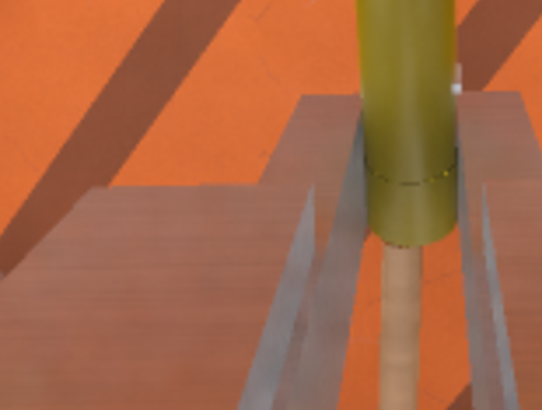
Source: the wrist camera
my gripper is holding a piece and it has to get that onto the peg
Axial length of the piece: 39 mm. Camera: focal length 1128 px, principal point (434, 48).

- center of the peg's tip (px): (403, 239)
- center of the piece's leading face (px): (412, 217)
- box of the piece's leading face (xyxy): [367, 188, 458, 248]
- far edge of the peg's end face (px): (403, 230)
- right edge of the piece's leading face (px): (458, 216)
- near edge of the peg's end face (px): (402, 248)
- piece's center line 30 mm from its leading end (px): (406, 30)
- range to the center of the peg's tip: 16.6 cm
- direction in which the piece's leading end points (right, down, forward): [0.02, 0.85, 0.52]
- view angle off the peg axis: 65.3°
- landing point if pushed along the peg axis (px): (411, 256)

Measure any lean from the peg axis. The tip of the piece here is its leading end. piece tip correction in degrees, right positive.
-3.0

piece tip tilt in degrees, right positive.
3.0

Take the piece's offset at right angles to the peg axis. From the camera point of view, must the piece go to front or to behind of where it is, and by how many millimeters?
To behind, 6 mm

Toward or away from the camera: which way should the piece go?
Away from the camera

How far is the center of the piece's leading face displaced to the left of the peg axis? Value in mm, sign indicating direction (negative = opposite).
-1

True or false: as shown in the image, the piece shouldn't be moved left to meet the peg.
False

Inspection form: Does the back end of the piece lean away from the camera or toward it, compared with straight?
The back end leans 16.4° toward the camera.
